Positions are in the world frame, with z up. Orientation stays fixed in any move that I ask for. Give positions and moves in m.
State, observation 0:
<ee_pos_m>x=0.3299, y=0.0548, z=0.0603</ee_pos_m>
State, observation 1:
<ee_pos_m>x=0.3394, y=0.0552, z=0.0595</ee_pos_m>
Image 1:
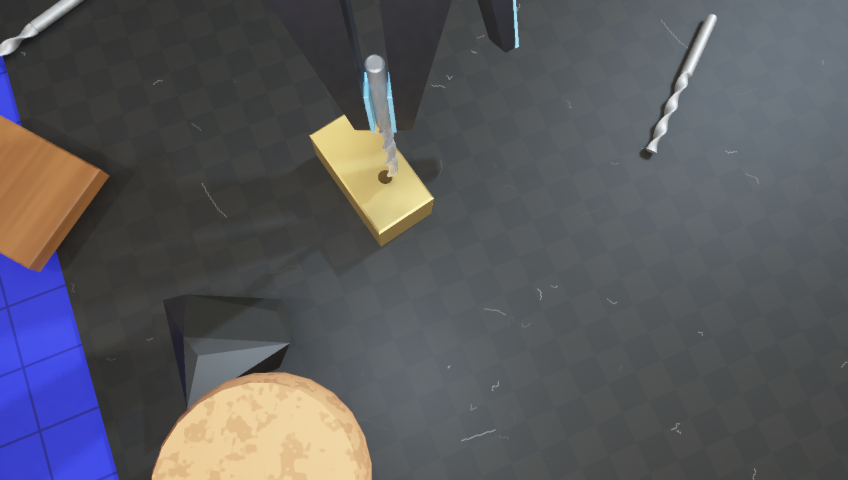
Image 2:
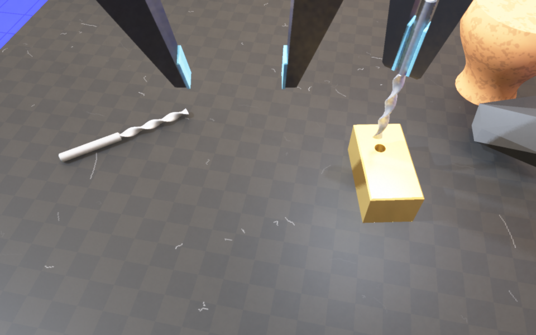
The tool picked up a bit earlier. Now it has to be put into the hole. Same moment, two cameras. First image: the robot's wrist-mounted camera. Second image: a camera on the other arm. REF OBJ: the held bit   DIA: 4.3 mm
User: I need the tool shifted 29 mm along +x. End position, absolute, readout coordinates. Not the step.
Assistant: x=0.3684, y=0.0552, z=0.0595
